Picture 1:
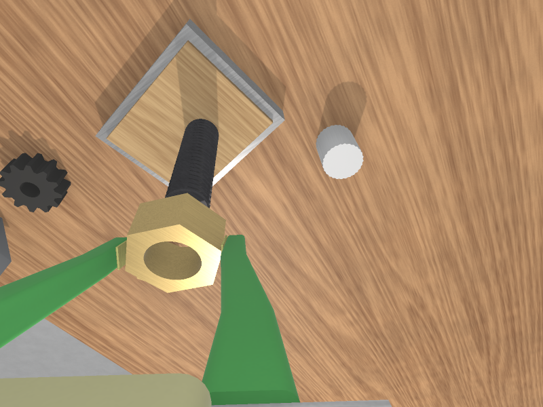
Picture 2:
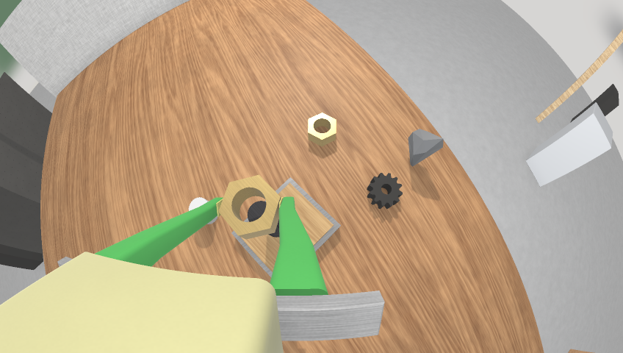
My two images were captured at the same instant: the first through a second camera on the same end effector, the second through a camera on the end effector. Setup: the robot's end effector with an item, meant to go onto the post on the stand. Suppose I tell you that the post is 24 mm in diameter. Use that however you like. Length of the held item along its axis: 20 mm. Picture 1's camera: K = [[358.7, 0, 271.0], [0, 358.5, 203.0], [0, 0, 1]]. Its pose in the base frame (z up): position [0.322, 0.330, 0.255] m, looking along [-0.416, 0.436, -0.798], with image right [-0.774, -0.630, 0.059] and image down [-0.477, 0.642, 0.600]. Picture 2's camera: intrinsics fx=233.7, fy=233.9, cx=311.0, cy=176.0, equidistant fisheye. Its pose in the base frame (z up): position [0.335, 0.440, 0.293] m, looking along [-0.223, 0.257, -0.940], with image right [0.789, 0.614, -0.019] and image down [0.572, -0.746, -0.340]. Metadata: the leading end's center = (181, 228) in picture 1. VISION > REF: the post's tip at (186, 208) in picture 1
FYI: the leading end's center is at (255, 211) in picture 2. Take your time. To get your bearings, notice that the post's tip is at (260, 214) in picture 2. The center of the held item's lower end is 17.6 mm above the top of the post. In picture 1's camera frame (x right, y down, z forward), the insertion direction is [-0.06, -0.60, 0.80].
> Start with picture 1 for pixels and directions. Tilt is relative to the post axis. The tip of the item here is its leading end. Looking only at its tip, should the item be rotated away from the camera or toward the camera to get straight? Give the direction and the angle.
Away from the camera, 2°
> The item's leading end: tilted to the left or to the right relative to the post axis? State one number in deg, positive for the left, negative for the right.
-1
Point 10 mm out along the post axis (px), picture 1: (183, 220)
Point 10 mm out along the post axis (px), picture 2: (257, 211)
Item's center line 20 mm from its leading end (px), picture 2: (248, 204)
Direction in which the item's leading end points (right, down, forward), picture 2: [-0.01, 0.37, 0.93]
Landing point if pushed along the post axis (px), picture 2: (260, 215)
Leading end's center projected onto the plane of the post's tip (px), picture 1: (185, 206)
